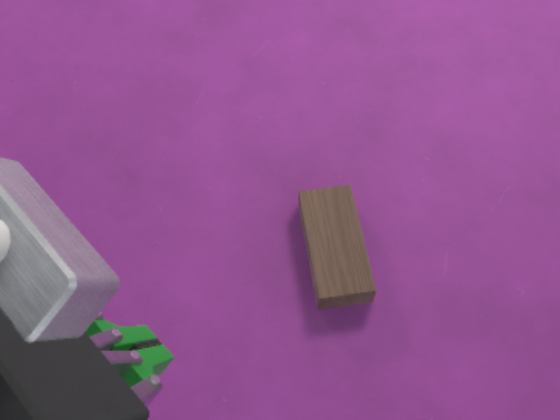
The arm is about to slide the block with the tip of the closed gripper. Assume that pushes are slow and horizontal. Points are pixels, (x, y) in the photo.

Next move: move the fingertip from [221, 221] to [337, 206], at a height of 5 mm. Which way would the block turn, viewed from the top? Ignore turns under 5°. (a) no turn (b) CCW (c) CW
c

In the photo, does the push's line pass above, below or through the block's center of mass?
Above it

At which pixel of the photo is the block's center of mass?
[334, 245]

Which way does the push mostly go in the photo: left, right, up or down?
right
